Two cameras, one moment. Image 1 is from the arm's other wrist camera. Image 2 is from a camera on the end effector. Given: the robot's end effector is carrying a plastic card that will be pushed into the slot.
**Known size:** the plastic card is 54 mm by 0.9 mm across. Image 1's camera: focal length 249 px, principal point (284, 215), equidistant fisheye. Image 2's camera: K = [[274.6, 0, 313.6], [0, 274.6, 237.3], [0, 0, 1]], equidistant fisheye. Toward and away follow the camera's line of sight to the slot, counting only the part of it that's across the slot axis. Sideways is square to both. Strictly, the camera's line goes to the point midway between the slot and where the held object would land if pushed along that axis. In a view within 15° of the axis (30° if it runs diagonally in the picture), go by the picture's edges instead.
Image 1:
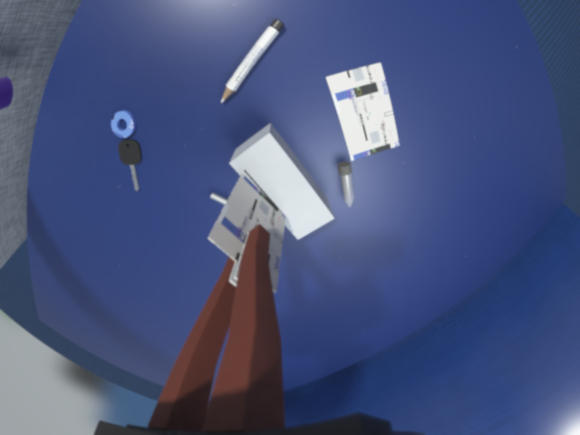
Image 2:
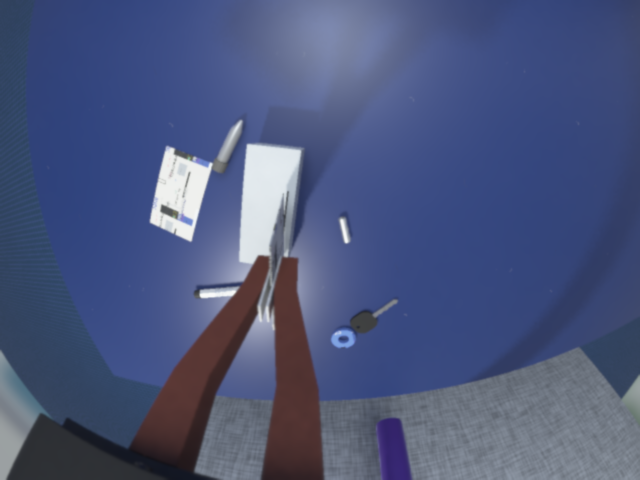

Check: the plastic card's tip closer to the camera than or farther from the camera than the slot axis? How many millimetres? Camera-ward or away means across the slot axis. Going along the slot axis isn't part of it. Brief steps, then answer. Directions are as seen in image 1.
Image 1: tip at (264, 195), slot at (264, 193)
Image 2: tip at (283, 226), slot at (284, 224)
Let g be the gap along the axis, d the offset away from image 1's camera, and s the offset to the right in image 1
s ≈ 0.0 mm
In image 1 it looks 2.0 mm out along the axis: 0.47 g + 0.88 d = 2.0
In image 2 it looks 1.4 mm out along the axis: 0.35 g - 0.85 d - 0.4 s = 1.4
Solving: g = 4.1 mm, d = 0.1 mm
Final answer: farther, 0.1 mm

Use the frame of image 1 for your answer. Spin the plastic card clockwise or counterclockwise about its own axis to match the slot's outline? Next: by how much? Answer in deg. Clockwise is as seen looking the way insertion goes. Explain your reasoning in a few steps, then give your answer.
Across its tip, its midline runs from (243, 174) to (284, 215)
Matched to the slot, that would run from (245, 172) to (282, 216)
So it's rolled about 5° counterclockwise
Final answer: clockwise, 5 deg

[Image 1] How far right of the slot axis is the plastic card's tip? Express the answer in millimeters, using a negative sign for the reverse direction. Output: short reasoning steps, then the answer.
Tip at (264, 195), slot at (264, 193)
Gap along the axis ≈ 4.2 mm
Pushed straight in, it lands at (264, 193)
Its miss has a component of 0.0 px left
Scale that way ≈ 1.16 px/mm
Offset = 0.0 / 1.16 = 0.0 mm
Final answer: 0.0

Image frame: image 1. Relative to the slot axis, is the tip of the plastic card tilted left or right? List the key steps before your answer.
Tip at (264, 195)
30 mm back along its center line: (258, 214)
If it were straight, that would be at (263, 215)
The difference has a component of 4.1 px left
At about 1.34 px/mm, that's 4.1 / 1.34 = 3.1 mm
Its rear end leans asin(3.1 / 30) = 6° that way, so its tip points right
Final answer: right
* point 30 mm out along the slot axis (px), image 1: (263, 211)
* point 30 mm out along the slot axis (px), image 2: (277, 238)
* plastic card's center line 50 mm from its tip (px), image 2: (277, 257)
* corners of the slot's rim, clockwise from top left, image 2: (286, 192), (288, 192), (281, 254), (279, 254)
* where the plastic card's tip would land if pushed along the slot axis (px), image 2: (284, 224)

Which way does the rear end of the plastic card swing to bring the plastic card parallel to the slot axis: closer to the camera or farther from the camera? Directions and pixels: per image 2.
closer

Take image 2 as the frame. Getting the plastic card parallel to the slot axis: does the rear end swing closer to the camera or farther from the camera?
closer
